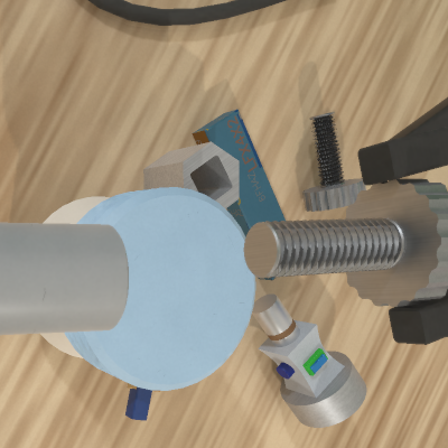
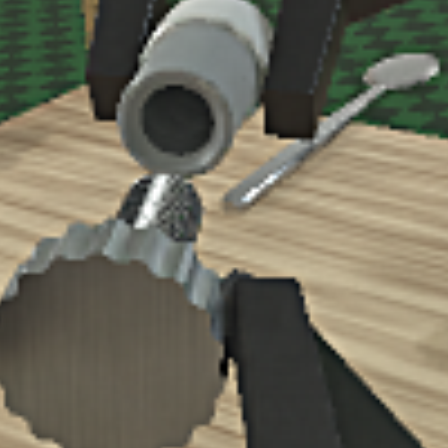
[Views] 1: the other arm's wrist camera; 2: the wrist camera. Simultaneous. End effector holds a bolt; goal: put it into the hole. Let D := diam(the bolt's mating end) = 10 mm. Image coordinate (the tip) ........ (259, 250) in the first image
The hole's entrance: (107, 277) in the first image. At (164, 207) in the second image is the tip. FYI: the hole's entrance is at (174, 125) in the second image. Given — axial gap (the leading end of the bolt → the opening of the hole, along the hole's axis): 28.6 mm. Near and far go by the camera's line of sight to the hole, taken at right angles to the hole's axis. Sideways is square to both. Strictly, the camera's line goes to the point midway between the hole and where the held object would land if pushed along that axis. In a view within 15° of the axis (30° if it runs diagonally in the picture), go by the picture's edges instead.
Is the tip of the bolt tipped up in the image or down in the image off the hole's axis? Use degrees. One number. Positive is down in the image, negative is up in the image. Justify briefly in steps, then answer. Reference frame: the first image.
Tip at (259, 250)
30 mm back along its center line: (390, 243)
If it were straight, that would be at (392, 250)
The difference has a component of 6.9 px up in the image
At about 5.32 px/mm, that's 6.9 / 5.32 = 1.3 mm
Its tail end leans asin(1.3 / 30) = 2° that way, so its tip points down in the image
Final answer: 2
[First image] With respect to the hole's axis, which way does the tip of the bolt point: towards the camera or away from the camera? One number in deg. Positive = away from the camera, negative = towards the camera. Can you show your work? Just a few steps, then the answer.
Tip at (259, 250)
30 mm back along its center line: (390, 243)
If it were straight, that would be at (392, 250)
The difference has a component of 3.0 px away from the camera
At about 4.25 px/mm, that's 3.0 / 4.25 = 0.7 mm
Its tail end leans asin(0.7 / 30) = 1° that way, so its tip points towards the camera
Final answer: -1
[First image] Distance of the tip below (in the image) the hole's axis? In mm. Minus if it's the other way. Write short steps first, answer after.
Tip at (259, 250), hole at (107, 277)
Gap along the axis ≈ 28.6 mm
Pushed straight in, it lands at (107, 249)
Its miss has a component of 28.1 px up in the image
Scale that way ≈ 6.38 px/mm
Offset = 28.1 / 6.38 = 4.4 mm
Final answer: -4.4
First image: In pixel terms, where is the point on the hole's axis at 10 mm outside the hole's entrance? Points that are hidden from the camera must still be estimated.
(164, 276)
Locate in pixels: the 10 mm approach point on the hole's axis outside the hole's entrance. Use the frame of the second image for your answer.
(159, 150)
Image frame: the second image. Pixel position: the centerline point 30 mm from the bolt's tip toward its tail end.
(117, 330)
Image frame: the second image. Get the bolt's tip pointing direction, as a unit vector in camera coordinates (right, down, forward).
[0.15, -0.39, 0.91]
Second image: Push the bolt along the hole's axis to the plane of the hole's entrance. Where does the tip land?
(205, 126)
